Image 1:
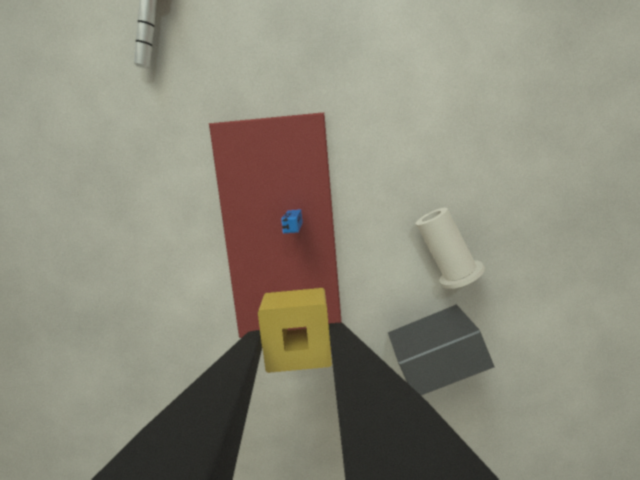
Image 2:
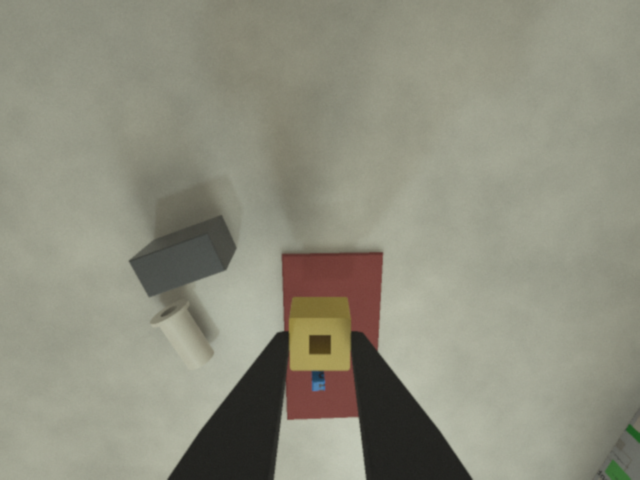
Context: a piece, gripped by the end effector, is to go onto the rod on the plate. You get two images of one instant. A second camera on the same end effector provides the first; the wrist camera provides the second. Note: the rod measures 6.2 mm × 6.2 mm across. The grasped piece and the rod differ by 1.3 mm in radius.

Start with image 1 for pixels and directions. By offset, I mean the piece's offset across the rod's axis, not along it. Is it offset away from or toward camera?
Away
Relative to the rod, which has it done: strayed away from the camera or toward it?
away
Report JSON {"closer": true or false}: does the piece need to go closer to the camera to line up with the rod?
{"closer": true}
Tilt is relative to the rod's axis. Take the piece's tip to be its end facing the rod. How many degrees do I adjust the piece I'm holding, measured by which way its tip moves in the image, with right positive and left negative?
3°
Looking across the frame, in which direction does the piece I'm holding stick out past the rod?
To the right.
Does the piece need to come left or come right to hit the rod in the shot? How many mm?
Left, 14 mm
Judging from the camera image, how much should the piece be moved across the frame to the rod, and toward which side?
14 mm toward the left
